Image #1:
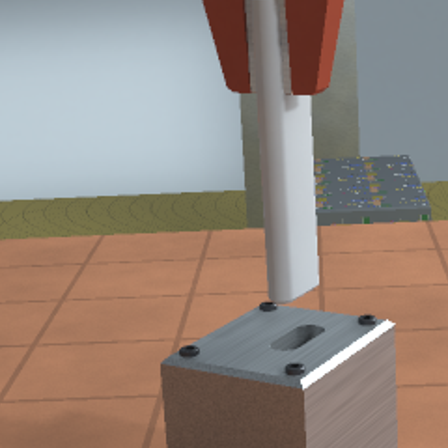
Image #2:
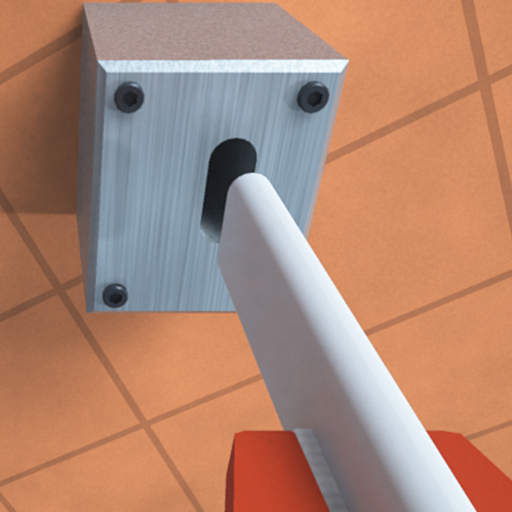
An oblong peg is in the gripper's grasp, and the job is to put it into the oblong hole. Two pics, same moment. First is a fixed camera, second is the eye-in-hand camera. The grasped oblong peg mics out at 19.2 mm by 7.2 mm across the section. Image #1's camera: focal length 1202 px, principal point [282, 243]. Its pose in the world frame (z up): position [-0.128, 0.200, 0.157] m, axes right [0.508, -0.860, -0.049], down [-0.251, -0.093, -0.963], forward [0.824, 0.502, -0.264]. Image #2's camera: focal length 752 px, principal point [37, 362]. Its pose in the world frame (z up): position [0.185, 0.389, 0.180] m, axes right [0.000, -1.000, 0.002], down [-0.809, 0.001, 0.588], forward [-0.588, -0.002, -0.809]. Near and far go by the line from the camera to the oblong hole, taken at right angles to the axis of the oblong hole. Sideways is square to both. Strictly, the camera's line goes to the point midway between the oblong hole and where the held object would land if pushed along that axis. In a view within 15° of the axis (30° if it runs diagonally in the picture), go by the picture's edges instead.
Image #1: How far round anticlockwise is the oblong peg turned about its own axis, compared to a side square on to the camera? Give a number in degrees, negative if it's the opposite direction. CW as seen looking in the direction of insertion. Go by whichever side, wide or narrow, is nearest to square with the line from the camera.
-31.0
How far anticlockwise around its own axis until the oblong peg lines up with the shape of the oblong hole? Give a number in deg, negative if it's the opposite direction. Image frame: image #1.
0.0
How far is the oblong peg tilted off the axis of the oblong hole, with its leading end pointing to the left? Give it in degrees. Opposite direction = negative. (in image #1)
-0.2
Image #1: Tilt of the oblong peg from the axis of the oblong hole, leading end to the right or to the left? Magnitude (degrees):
0.2° right
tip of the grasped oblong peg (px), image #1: [294, 294]
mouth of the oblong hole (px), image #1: [297, 337]
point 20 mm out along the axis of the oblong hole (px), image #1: [293, 264]
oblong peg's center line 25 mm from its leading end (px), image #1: [289, 201]
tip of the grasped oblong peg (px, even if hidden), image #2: [241, 223]
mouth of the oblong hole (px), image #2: [227, 192]
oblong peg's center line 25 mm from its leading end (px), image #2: [279, 299]
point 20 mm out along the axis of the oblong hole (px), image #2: [253, 242]
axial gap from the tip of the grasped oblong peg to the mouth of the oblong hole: 12 mm
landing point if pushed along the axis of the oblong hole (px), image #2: [227, 195]
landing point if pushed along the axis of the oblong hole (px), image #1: [296, 338]
